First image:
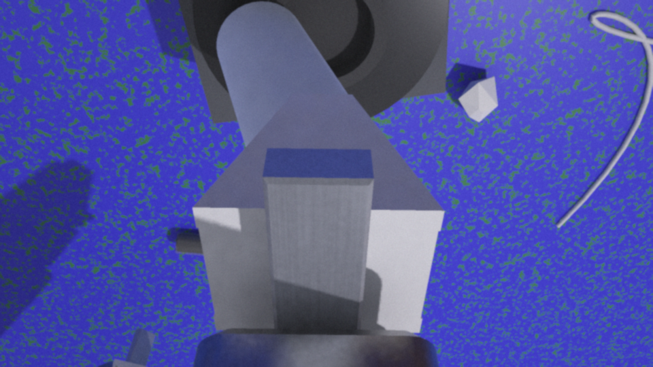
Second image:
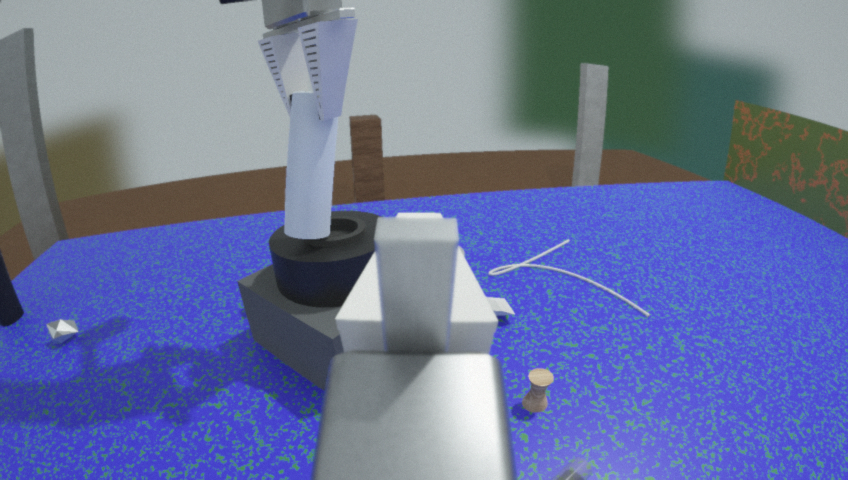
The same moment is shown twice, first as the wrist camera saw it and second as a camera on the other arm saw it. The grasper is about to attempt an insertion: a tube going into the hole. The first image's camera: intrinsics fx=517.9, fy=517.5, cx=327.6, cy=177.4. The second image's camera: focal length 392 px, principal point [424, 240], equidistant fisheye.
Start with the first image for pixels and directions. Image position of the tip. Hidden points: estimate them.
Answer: [261, 45]
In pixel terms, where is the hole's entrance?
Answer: [325, 34]
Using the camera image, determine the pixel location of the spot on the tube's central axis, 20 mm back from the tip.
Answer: [271, 67]
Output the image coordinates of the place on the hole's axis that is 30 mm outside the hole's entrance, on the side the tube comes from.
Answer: [333, 68]
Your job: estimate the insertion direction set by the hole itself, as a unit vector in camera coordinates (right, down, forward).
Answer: [-0.09, -0.61, 0.78]
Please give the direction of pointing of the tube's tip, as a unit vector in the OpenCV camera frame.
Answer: [-0.29, -0.59, 0.76]
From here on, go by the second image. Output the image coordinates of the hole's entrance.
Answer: [333, 227]
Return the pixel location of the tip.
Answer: [307, 232]
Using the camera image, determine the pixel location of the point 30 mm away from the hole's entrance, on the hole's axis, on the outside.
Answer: [329, 191]
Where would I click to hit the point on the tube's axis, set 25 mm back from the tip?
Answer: [308, 199]
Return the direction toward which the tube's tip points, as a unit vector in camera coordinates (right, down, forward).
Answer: [-0.11, 0.96, 0.27]
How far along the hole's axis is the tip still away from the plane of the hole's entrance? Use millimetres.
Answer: 5 mm
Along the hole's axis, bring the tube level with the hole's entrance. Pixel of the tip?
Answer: [307, 238]
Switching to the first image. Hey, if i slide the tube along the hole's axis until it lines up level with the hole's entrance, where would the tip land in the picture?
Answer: [261, 40]
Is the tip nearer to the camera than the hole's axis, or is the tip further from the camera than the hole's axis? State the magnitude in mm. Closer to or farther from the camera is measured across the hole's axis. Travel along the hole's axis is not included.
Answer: 0 mm
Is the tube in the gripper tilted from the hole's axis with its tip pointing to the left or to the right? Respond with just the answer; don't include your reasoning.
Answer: Left
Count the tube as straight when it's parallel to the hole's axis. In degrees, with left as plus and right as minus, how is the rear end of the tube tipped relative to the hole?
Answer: -11°
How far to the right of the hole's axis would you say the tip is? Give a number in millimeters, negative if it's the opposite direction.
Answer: -25
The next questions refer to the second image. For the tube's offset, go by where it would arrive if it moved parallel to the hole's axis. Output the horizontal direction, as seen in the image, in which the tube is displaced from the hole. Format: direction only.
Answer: left
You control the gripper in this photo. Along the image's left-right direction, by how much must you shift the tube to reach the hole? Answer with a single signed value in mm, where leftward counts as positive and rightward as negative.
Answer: -21 mm
